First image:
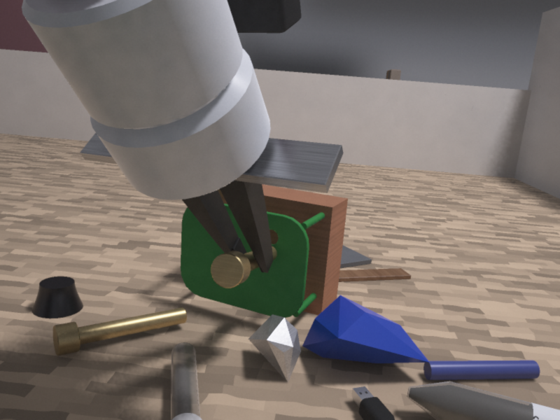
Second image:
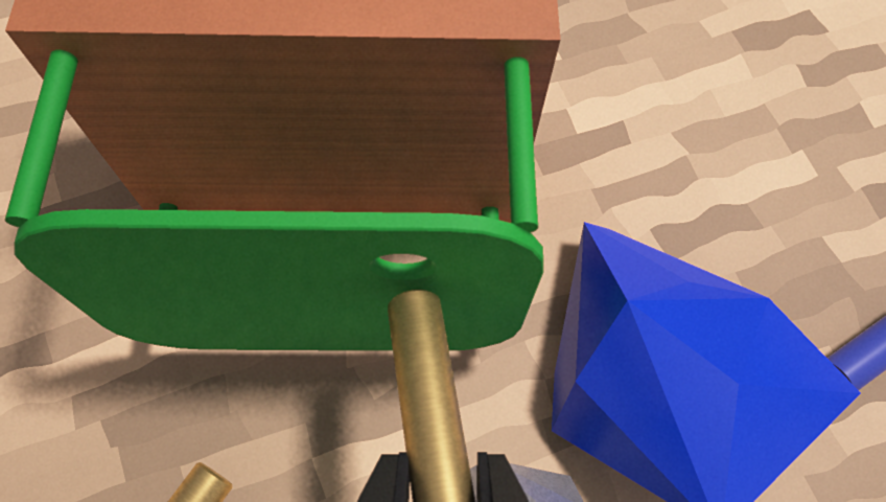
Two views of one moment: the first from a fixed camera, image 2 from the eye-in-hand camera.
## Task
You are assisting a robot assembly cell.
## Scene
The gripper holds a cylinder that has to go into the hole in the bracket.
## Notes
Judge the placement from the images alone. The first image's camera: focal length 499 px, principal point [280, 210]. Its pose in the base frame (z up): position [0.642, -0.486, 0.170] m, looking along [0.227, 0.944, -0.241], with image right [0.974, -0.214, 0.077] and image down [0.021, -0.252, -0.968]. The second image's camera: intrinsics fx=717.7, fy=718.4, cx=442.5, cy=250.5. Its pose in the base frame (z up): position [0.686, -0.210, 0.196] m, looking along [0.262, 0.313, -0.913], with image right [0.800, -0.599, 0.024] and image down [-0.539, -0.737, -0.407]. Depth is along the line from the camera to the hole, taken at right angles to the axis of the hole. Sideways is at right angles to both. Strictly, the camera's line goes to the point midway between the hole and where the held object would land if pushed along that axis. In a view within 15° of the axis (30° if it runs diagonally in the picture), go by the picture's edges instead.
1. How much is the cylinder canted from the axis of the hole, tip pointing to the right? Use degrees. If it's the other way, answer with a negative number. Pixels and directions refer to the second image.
-8
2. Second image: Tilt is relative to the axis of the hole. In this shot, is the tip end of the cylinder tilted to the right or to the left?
It's tilted to the left.
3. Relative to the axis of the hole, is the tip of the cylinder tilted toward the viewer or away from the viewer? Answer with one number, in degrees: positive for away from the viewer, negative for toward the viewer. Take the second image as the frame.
11
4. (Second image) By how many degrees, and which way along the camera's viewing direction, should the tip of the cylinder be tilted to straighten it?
11° toward the camera
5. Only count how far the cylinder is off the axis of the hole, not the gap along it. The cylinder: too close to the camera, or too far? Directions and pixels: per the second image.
Too far
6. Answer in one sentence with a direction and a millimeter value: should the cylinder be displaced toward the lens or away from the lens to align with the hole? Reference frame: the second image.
It should be displaced 10.1 mm toward the lens.
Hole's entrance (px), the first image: [270, 237]
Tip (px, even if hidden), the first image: [269, 253]
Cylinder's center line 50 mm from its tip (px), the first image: [246, 262]
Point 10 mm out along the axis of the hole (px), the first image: [263, 241]
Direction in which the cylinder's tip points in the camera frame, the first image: [0.25, -0.03, 0.97]
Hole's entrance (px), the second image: [402, 267]
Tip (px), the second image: [413, 302]
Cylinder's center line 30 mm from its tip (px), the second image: [435, 443]
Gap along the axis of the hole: 3.5 mm
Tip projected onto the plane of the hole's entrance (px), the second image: [413, 286]
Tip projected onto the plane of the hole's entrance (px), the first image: [271, 252]
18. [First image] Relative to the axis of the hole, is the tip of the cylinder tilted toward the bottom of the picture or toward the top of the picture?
Down
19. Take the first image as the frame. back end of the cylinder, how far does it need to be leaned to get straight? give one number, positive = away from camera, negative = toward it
+14°
